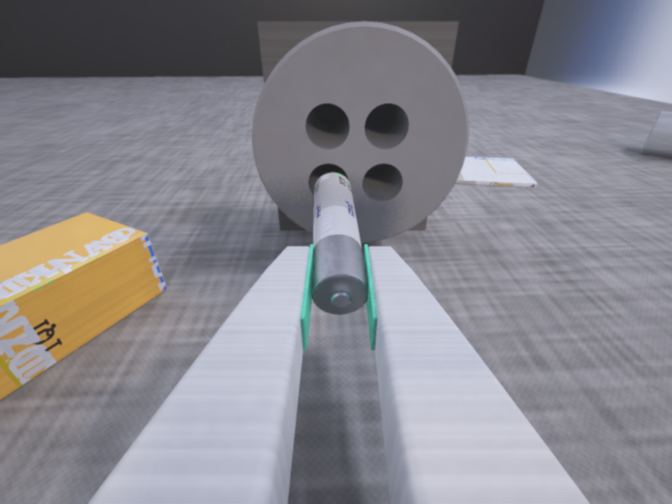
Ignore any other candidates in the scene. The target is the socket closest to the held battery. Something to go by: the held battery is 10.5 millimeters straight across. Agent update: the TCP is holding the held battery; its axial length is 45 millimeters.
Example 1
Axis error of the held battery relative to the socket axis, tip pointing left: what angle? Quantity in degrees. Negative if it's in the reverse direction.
3
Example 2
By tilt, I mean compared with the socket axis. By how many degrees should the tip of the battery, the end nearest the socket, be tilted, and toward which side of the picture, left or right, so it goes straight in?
3° to the right
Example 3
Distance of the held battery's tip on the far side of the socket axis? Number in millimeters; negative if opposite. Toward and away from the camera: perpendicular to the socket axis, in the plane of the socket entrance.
1.2
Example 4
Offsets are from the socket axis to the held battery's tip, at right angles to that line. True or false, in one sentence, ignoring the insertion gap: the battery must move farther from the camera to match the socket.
False, it must not move farther from the camera.
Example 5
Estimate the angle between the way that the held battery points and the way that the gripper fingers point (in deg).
5
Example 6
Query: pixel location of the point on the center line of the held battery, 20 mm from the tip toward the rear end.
(335, 226)
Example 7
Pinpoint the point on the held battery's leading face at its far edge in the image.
(331, 204)
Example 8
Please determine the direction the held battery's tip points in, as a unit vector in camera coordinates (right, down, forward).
[-0.05, -0.59, 0.80]
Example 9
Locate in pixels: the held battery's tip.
(332, 189)
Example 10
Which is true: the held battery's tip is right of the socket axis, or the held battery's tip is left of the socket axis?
right
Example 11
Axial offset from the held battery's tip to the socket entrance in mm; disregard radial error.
1.4 mm
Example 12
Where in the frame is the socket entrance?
(328, 183)
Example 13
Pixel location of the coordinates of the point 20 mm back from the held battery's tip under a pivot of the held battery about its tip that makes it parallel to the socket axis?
(331, 221)
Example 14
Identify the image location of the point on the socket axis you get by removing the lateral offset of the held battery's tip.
(328, 185)
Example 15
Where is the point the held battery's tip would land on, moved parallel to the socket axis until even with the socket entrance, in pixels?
(332, 187)
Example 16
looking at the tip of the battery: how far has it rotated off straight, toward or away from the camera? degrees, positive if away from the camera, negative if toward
-3°
